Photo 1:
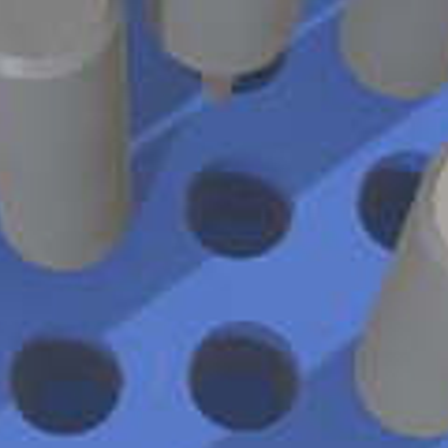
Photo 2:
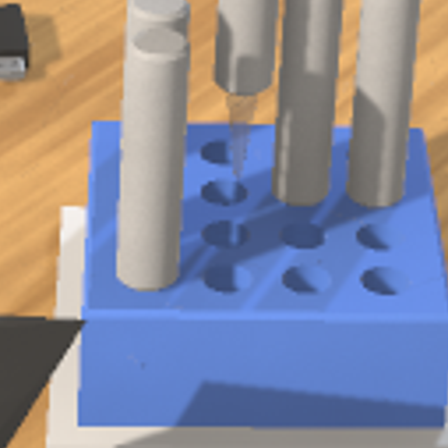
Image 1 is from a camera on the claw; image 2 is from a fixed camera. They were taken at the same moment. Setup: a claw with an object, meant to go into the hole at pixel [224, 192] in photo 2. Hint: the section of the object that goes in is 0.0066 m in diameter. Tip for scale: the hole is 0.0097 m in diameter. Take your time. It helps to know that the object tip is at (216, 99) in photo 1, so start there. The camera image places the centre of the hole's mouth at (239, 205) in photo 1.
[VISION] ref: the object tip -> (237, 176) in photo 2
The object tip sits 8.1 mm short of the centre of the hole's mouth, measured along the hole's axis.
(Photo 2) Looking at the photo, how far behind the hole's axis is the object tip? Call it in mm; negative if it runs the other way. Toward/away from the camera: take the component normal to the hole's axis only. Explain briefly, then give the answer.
Photo 2: tip at (237, 176), hole at (224, 192)
Photo 1: tip at (216, 99), hole at (239, 205)
Let g be the gap along the axis, d the offset away from photo 2's camera, and s the offset to the right in photo 2
s ≈ 2.4 mm
In photo 2 it looks 3.1 mm out along the axis: 0.85 g + 0.53 d = 3.1
In photo 1 it looks 8.8 mm out along the axis: 0.29 g - 0.95 d - 0.08 s = 8.8
Solving: g = 8.0 mm, d = -7.0 mm
Answer: -7.0
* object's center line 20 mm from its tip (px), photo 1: (223, 13)
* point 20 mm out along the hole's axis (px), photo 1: (248, 134)
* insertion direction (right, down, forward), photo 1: [-0.04, 0.31, 0.95]
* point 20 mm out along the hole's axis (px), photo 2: (229, 105)
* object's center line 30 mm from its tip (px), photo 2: (245, 43)
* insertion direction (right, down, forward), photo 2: [-0.09, 0.92, 0.37]
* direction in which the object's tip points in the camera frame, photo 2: [-0.09, 0.92, 0.37]
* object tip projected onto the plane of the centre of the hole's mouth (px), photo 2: (235, 212)
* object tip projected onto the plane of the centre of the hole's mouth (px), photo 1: (214, 129)
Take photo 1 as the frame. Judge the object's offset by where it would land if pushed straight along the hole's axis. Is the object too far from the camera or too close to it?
Too far from the camera, by 6.9 mm.
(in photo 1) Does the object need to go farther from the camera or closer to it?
Closer to the camera, by 6.9 mm.
